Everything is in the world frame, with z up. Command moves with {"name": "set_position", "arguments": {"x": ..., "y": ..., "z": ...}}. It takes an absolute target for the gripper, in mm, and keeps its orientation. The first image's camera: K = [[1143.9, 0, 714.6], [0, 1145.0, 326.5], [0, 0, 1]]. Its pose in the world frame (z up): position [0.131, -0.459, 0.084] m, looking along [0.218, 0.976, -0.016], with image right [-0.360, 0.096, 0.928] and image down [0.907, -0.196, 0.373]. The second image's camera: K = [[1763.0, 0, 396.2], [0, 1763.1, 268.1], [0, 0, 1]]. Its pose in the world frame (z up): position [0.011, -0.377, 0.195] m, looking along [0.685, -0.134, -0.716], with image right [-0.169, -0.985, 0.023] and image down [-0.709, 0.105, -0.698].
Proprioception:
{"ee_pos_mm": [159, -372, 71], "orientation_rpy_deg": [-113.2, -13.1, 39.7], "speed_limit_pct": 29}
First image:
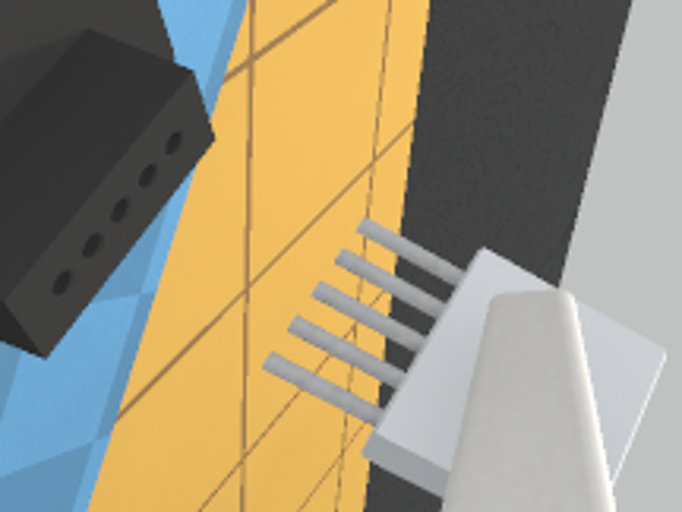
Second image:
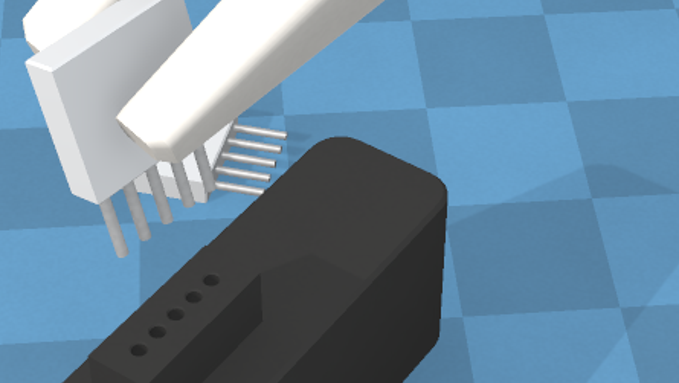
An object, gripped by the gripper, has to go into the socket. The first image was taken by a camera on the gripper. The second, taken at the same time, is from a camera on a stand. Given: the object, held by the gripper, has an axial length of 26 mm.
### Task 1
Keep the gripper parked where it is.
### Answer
{"name": "set_position", "arguments": {"x": 159, "y": -372, "z": 71}}
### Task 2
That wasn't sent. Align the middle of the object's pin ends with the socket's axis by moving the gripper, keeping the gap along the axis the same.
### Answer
{"name": "set_position", "arguments": {"x": 159, "y": -372, "z": 71}}
